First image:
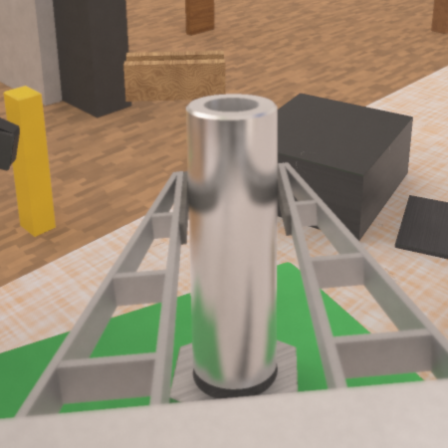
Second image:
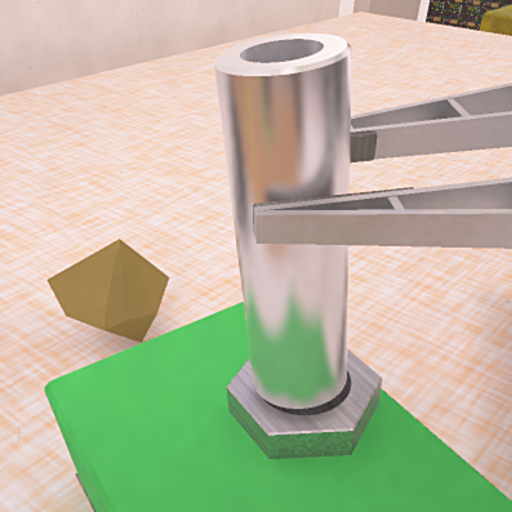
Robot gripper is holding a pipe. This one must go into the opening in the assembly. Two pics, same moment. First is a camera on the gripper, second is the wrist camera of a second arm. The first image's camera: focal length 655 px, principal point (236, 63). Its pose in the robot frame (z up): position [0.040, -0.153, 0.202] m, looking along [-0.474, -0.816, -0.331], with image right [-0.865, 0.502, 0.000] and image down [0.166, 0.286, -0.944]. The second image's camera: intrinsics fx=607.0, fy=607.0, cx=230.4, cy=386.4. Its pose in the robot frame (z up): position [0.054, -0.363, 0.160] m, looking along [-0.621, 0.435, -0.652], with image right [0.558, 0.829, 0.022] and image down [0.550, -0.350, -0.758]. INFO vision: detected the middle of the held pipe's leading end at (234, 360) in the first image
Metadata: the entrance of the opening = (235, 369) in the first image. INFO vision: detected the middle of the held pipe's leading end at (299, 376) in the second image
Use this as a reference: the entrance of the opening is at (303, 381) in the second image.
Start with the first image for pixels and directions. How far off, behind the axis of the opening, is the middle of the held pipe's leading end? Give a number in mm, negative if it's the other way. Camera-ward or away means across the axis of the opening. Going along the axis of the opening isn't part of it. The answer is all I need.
1.2

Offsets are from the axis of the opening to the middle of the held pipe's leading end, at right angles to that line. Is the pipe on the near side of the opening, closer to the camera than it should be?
No

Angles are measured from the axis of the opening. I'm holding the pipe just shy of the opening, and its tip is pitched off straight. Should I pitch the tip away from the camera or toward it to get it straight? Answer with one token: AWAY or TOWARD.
AWAY

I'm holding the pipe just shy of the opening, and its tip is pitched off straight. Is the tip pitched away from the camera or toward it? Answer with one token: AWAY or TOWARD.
TOWARD

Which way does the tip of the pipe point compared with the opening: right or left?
Left
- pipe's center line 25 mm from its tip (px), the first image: (233, 279)
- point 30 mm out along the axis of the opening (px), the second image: (305, 283)
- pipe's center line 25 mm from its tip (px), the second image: (294, 293)
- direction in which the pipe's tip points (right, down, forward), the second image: [0.12, 0.74, 0.66]
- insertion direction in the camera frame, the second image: [0.07, 0.72, 0.69]
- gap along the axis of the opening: 2.1 mm
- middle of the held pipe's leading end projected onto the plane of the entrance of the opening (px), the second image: (299, 382)
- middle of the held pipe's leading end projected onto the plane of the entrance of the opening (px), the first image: (235, 366)

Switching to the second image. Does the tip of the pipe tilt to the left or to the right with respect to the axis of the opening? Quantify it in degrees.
3° right

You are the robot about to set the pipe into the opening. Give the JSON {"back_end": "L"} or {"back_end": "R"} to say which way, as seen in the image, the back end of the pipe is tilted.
{"back_end": "L"}

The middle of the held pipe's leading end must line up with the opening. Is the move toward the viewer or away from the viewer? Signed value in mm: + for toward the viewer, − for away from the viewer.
-0.2
